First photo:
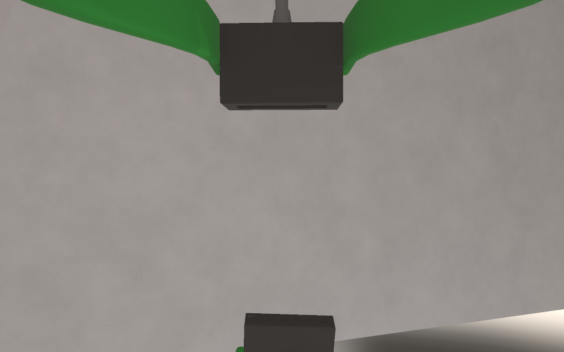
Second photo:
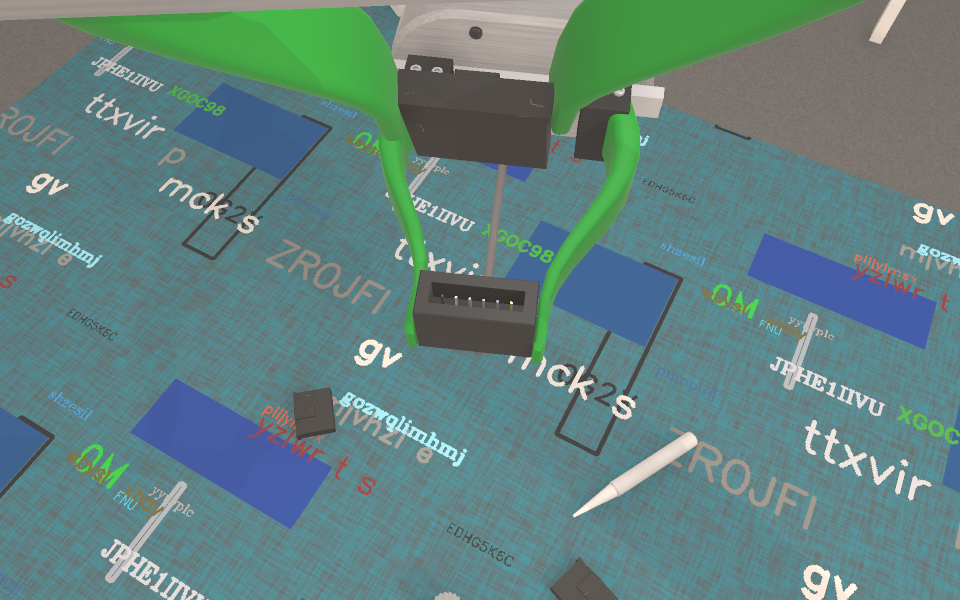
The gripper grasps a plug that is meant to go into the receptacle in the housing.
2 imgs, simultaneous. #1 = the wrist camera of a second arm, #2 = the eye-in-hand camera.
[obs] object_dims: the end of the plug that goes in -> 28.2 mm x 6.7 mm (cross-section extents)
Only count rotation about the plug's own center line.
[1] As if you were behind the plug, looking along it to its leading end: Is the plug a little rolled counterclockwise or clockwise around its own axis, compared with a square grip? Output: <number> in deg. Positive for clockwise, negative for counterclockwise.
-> 11
